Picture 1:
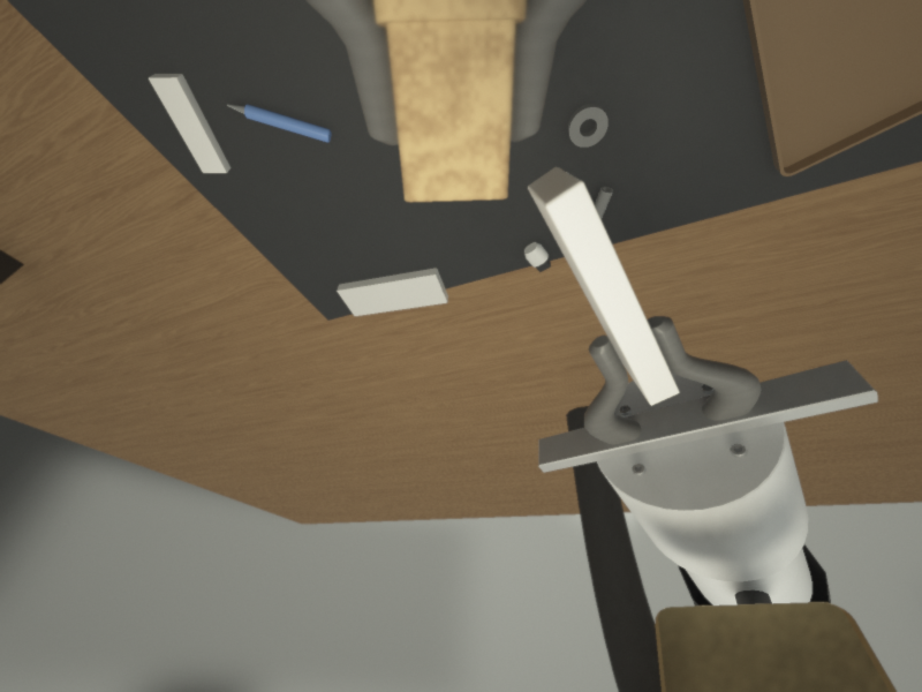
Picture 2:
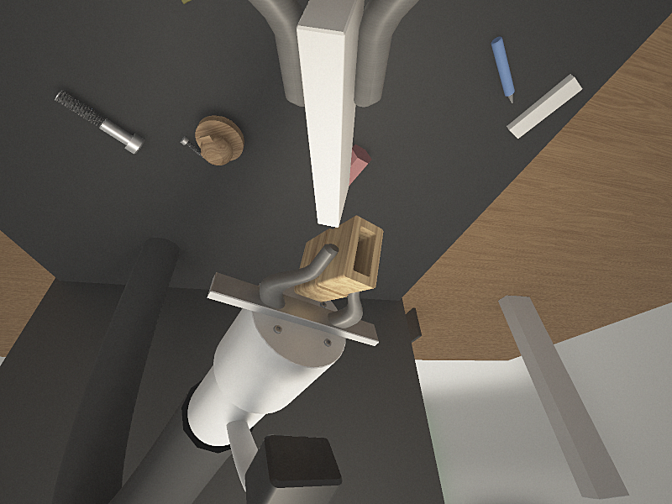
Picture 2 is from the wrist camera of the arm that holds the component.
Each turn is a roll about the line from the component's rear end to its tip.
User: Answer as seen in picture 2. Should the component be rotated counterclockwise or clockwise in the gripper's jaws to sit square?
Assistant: Counterclockwise
